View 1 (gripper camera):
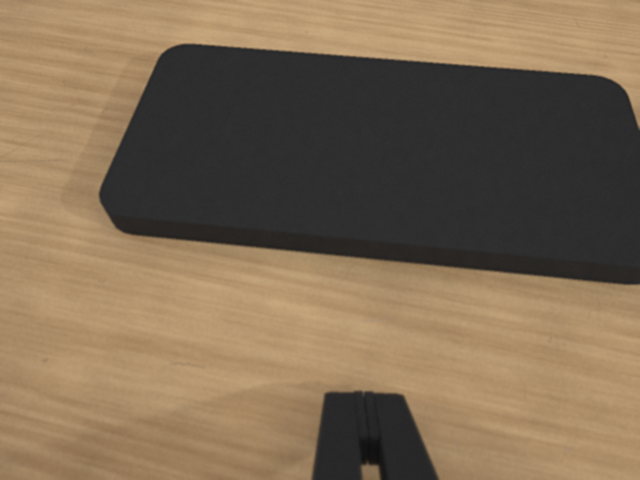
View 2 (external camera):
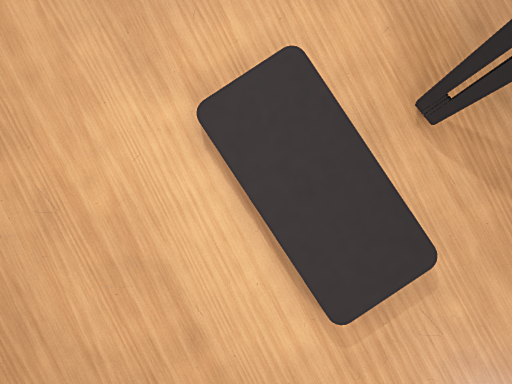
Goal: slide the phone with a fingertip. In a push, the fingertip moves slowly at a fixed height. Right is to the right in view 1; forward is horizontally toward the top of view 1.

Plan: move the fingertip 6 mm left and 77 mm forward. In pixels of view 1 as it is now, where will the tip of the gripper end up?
[331, 155]

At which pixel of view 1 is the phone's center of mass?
[381, 148]

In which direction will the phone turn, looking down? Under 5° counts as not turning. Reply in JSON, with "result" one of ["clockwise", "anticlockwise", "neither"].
{"result": "clockwise"}

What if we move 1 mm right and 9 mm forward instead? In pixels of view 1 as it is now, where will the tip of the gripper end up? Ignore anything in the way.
[366, 363]

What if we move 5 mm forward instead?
[362, 382]

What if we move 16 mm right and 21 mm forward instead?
[422, 320]

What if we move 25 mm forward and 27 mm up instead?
[367, 250]

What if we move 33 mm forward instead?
[357, 277]
